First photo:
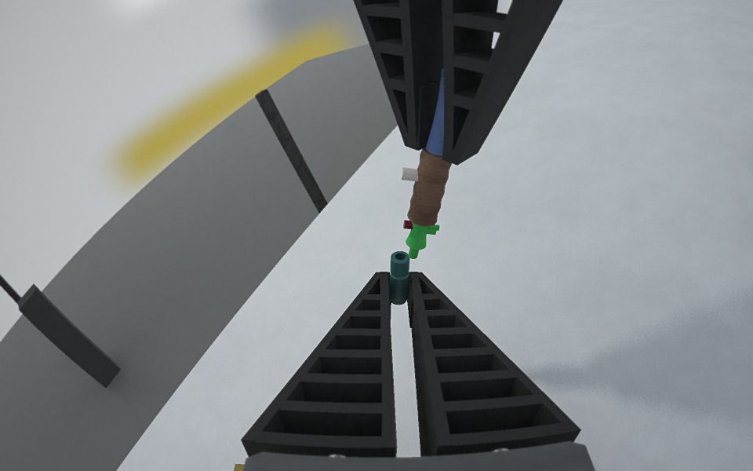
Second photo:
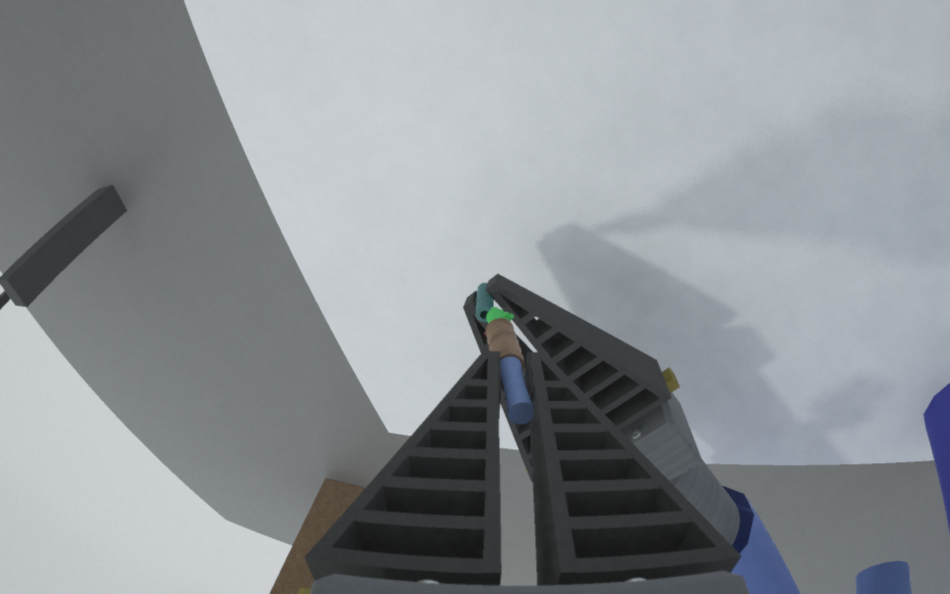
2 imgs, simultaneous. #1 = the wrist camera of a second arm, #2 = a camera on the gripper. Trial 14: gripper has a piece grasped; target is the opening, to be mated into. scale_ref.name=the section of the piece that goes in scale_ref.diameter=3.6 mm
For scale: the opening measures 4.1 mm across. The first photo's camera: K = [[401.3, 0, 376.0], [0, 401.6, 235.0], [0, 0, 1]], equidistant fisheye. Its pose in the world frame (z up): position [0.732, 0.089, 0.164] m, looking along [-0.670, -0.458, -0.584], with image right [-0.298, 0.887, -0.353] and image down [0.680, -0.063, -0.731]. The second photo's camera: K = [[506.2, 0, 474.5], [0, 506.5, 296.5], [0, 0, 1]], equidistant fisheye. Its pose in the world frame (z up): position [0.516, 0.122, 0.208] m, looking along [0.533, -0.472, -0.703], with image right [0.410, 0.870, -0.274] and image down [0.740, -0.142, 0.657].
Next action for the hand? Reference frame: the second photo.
Tilt the piece's back end 6 degrees left and 4 degrees away from the camera, pivoting on its tip. Move the piece 3.9 mm left and 2.5 mm away from the camera. Then slide it straight in.
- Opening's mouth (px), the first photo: (400, 256)
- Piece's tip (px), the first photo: (412, 256)
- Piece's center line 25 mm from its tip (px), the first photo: (426, 200)
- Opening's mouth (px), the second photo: (484, 314)
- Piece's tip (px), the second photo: (494, 310)
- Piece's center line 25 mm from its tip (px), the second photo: (502, 339)
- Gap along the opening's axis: 0.8 mm
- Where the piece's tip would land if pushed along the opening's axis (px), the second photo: (494, 309)
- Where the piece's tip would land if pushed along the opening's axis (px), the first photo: (412, 257)
